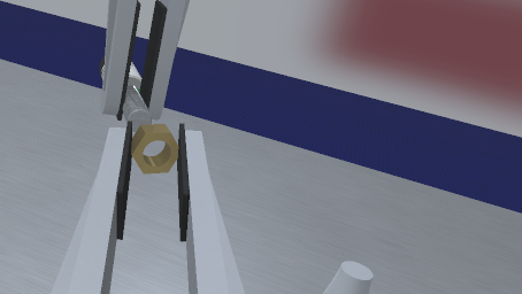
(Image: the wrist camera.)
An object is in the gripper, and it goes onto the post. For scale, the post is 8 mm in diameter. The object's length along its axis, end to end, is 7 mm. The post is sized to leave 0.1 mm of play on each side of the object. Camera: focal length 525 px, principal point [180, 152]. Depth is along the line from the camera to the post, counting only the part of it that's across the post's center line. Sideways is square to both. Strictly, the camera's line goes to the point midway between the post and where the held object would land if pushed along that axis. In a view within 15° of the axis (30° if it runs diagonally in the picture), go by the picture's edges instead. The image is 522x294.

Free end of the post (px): [139, 121]
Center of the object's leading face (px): [151, 143]
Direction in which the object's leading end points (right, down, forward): [-0.27, -0.43, 0.86]
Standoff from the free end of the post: 8 mm
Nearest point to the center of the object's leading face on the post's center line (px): [144, 131]
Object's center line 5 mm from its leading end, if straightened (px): [154, 150]

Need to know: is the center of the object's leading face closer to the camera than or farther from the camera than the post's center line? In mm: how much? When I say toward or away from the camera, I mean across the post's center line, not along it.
5 mm farther

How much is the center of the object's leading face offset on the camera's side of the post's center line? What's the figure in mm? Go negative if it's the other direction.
-5

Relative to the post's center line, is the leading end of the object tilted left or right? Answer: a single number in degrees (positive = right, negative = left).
-2
